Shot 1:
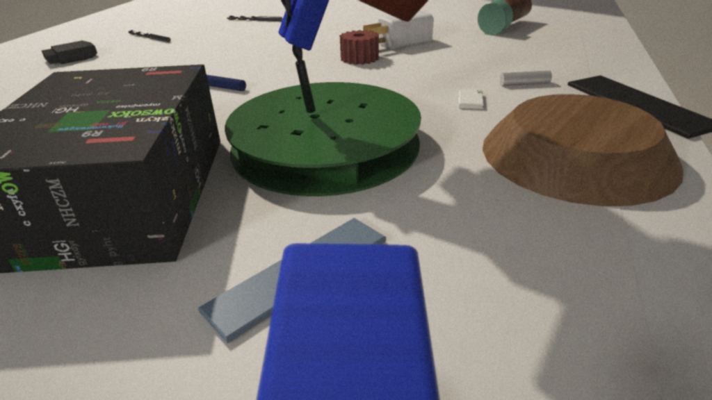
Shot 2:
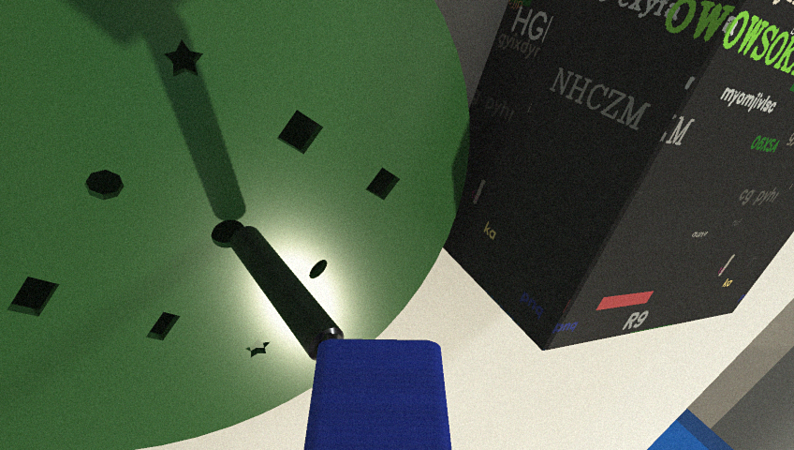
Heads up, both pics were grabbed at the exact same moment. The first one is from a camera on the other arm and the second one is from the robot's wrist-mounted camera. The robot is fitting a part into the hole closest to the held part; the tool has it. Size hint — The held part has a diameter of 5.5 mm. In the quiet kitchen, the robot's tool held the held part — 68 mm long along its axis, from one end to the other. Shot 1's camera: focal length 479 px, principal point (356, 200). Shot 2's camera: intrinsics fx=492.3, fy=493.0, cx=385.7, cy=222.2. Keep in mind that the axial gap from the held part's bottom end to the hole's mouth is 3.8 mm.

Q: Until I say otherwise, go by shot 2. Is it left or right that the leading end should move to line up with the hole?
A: Left

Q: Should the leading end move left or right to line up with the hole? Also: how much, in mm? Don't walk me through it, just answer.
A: Left, 2.2 mm

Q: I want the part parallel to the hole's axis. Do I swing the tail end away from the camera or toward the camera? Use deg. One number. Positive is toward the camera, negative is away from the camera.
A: 0
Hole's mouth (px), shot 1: (314, 116)
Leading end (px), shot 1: (311, 111)
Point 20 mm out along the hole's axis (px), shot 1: (311, 83)
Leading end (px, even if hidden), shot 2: (244, 238)
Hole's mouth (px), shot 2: (228, 234)
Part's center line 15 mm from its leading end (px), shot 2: (280, 284)
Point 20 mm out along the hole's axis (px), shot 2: (257, 304)
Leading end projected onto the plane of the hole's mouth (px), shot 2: (239, 227)
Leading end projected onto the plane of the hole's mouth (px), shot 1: (311, 117)

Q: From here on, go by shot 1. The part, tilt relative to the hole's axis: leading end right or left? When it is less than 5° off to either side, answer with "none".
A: Right

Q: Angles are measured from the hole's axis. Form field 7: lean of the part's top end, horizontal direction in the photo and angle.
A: Left, 7°

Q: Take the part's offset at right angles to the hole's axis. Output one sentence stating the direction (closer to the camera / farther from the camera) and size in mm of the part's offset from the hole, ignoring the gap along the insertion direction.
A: The part is 1.4 mm closer to the camera.

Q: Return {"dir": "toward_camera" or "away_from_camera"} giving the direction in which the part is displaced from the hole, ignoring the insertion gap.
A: {"dir": "toward_camera"}
